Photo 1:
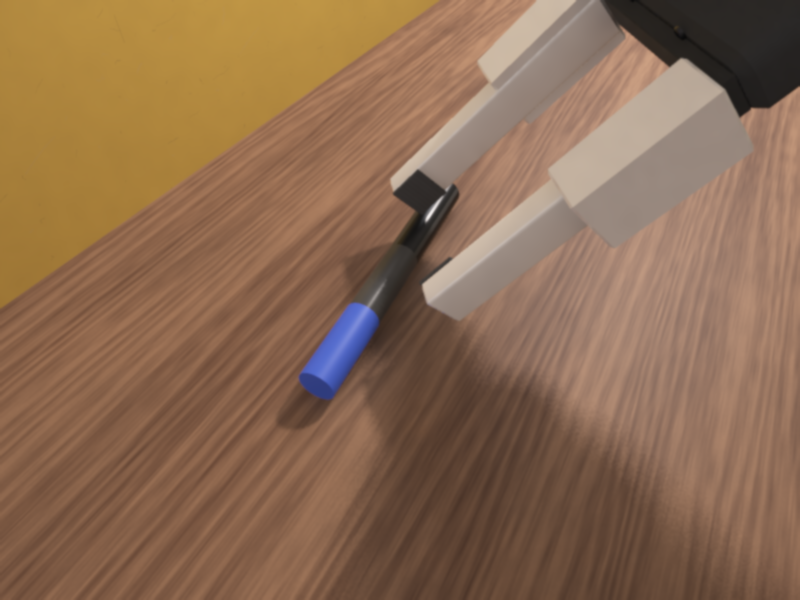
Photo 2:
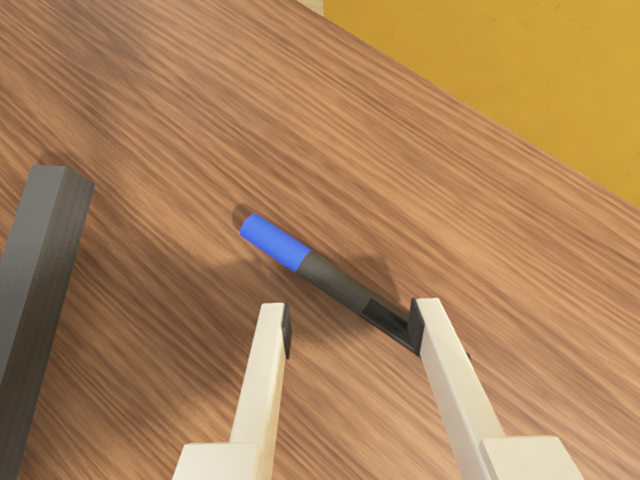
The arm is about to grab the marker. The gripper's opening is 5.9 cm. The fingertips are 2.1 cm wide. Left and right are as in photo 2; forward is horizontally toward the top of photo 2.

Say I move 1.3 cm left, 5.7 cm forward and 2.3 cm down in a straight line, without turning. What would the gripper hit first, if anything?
The marker
